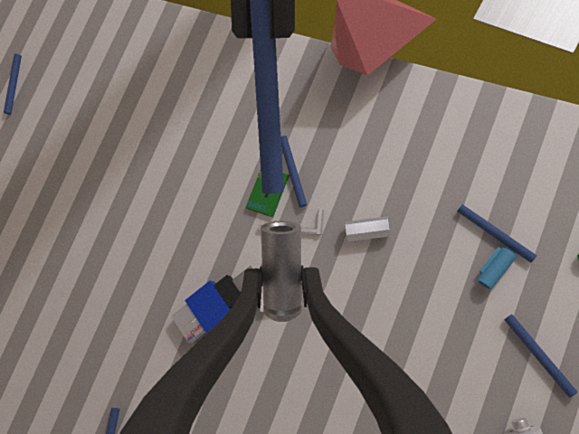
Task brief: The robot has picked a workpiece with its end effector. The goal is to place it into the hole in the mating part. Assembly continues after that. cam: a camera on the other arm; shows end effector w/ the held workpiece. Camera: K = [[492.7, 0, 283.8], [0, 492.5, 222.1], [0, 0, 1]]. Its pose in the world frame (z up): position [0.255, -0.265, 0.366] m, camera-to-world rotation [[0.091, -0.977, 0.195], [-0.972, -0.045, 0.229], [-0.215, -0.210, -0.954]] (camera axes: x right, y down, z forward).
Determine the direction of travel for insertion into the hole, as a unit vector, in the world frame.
[-0.86, 0.02, -0.51]
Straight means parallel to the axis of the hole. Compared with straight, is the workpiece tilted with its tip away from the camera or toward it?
It's tilted with its tip toward the camera.
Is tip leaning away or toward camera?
toward
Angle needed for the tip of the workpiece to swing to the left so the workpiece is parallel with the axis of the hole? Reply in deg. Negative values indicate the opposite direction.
2.1
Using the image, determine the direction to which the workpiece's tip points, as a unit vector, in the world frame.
[-0.90, -0.04, -0.43]
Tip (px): (272, 191)
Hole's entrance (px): (280, 227)
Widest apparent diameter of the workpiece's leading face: 22 px
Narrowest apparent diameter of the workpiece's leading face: 4 px
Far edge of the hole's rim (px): (280, 223)
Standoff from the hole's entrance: 11.3 mm
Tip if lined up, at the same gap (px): (280, 191)
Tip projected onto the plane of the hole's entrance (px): (273, 226)
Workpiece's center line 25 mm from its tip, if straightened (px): (271, 107)
